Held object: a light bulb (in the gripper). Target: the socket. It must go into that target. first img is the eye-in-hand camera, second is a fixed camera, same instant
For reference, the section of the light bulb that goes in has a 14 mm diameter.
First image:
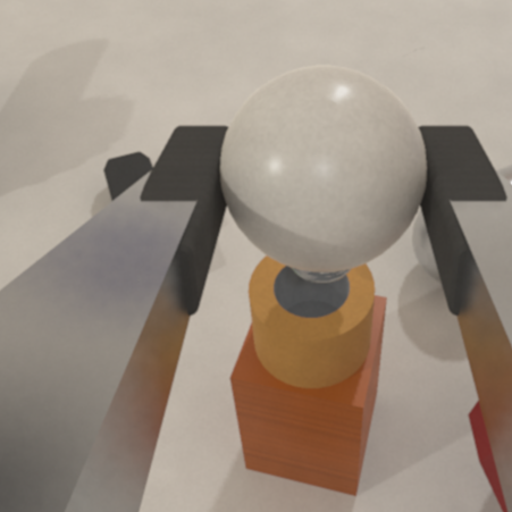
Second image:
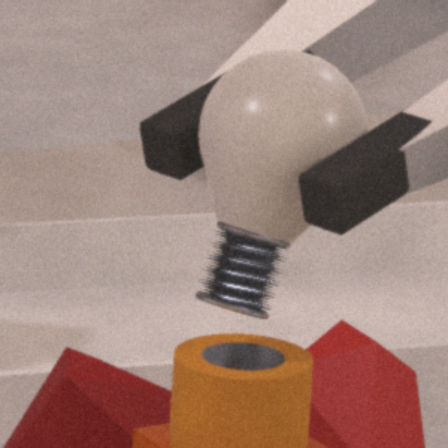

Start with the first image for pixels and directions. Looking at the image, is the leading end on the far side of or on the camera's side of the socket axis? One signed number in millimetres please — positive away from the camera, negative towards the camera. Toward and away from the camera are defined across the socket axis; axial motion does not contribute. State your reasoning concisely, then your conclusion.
The first image: leading end at x=321, y=249, socket at x=311, y=286
The second image: leading end at x=231, y=308, socket at x=243, y=356
Let g be the gap along the axis, d the offset away from the first image's camera, and s the offset to the right in the first image
s ≈ 2.0 mm
In the first image it looks 6.7 mm out along the axis: 0.62 g + 0.78 d - 0.01 s = 6.7
In the second image it looks 8.1 mm out along the axis: 0.94 g - 0.25 d + 0.22 s = 8.1
Solving: g = 8.6 mm, d = 1.8 mm
Answer: +1.8
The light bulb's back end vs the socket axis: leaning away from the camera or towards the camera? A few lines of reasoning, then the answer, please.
If it were straight, the light bulb would be seen about 42° from end-on
It's seen about 22° from end-on
Its back end leans 42 - 22 = 20° towards the camera, so its leading end points away from the camera
Answer: towards
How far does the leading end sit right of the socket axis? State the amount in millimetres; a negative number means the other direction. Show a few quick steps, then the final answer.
Leading end at x=321, y=249, socket at x=311, y=286
Gap along the axis ≈ 8.6 mm
Pushed straight in, it lands at x=321, y=279
Its miss has a component of 10.2 px right
Scale that way ≈ 5.16 px/mm
Offset = 10.2 / 5.16 = 2.0 mm
Answer: +2.0
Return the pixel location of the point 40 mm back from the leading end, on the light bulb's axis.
x=324, y=137
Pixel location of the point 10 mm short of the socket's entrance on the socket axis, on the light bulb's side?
x=311, y=251
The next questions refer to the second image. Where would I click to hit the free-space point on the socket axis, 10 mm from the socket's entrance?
x=247, y=301
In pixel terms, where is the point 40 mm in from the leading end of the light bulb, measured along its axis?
x=298, y=87
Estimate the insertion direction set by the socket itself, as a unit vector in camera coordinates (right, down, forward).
[-0.07, 0.94, 0.34]
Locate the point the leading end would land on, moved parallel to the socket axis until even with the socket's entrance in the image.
x=228, y=355
